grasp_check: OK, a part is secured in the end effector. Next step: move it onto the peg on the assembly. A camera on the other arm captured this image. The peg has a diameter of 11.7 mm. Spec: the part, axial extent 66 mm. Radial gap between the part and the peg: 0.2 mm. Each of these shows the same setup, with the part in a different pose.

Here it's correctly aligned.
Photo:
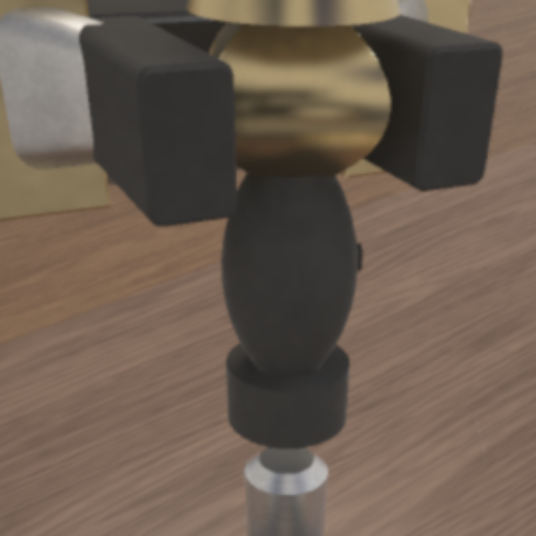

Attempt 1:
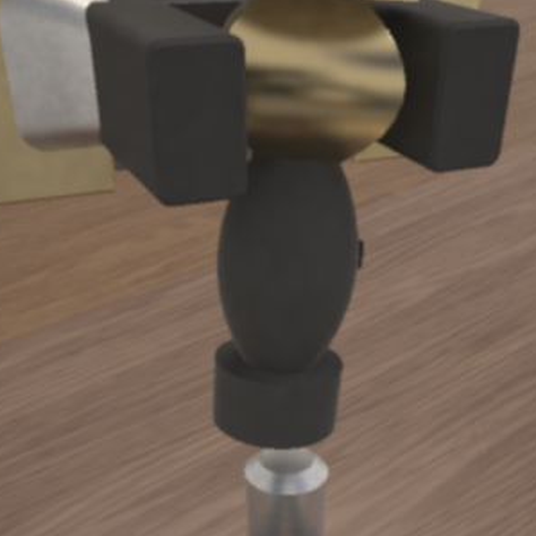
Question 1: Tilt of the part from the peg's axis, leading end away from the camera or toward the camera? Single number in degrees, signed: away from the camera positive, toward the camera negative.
-4

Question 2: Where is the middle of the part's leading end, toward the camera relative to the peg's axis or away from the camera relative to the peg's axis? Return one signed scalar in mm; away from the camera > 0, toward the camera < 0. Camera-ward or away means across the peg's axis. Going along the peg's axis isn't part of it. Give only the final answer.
-4.0
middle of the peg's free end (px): (286,458)
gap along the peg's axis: 8.7 mm

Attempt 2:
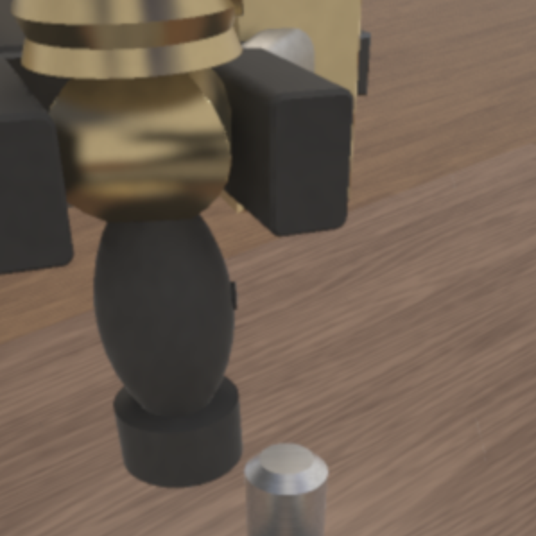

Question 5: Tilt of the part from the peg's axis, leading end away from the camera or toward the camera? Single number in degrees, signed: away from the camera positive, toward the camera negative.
1

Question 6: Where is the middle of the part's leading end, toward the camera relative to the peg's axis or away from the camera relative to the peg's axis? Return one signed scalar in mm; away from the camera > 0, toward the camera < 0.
-3.0
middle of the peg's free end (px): (286,458)
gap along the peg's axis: 3.3 mm

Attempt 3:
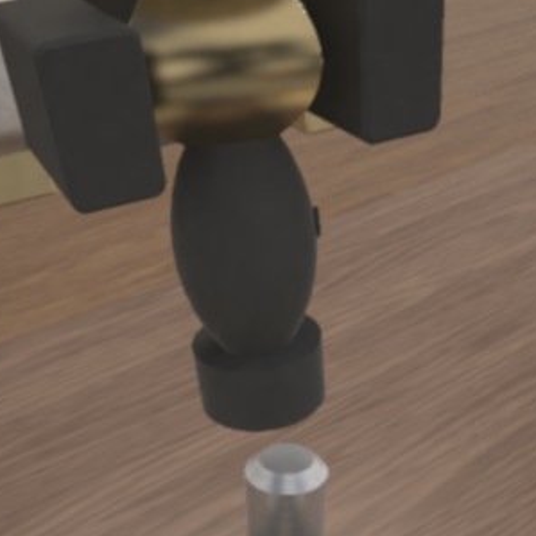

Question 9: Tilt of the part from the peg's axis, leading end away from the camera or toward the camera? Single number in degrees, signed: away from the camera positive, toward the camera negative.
3

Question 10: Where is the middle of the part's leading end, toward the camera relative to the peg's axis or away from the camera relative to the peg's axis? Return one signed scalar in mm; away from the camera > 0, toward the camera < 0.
-2.8
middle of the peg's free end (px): (286,458)
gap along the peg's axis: 11.4 mm

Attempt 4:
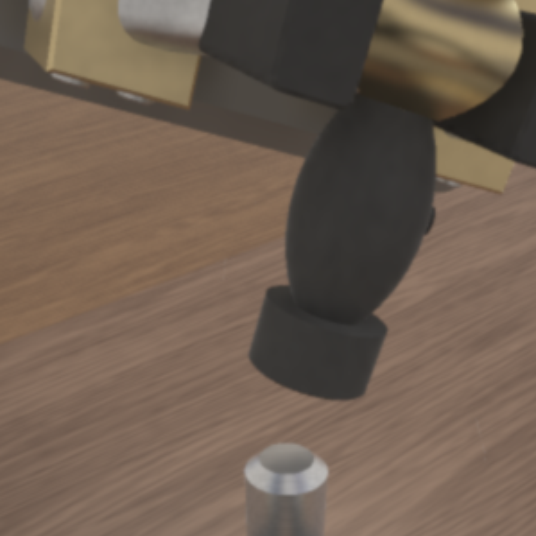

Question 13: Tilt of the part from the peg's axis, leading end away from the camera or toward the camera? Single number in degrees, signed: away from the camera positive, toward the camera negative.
-8

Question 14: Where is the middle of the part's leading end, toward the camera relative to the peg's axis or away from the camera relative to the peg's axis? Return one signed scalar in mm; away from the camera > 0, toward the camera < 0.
-0.4
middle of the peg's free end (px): (286,458)
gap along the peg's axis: 13.7 mm
